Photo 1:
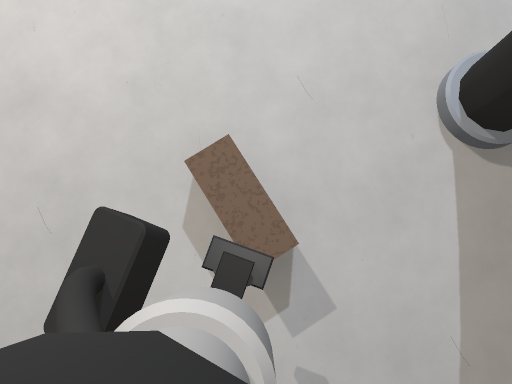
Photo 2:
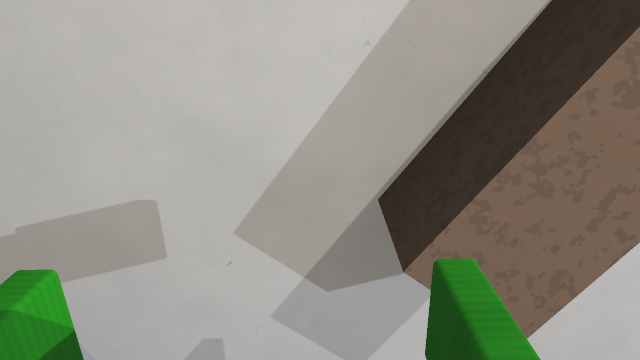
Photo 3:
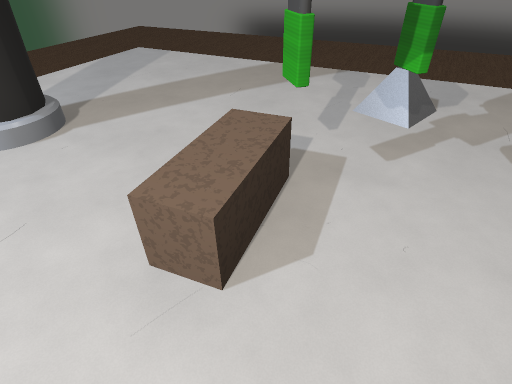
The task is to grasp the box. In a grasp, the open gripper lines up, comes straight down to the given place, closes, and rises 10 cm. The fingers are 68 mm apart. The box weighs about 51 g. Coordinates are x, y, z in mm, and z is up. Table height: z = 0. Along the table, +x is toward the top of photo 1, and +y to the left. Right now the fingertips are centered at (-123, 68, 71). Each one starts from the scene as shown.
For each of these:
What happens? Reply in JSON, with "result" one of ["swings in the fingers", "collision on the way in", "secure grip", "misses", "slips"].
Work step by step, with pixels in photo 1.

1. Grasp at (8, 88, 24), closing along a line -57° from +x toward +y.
Open fingertips: (174, 173) and (240, 132)
Their height above the table: 24 mm
Way in: clear.
The fingers overlap it by 21 mm from their tips.
Width at the pads: 42 mm
Once gripped, the pads press on it head-on.
Weight: about 51 g
Center of mass: (241, 205), 51 mm horizontally from the middle of where it's gripped
The pads can hold that.
Answer: {"result": "secure grip"}

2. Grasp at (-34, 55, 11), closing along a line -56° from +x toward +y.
Open fingertips: (213, 225) and (277, 182)
Their height above the table: 11 mm
Way in: clear.
The fingers overlap it by 34 mm from their tips.
Width at the pads: 42 mm
Once gripped, the pads press on it head-on.
Weight: about 51 g
Center of mass: (241, 205), 1 mm horizontally from the middle of where it's gripped
The pads can hold that.
Answer: {"result": "secure grip"}

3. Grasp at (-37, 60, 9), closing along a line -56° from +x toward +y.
Open fingertips: (208, 228) and (272, 186)
Their height above the table: 9 mm
Way in: clear.
The fingers overlap it by 36 mm from their tips.
Width at the pads: 42 mm
Once gripped, the pads press on it head-on.
Weight: about 51 g
Center of mass: (241, 205), 1 mm horizontally from the middle of where it's gripped
The pads can hold that.
Answer: {"result": "secure grip"}
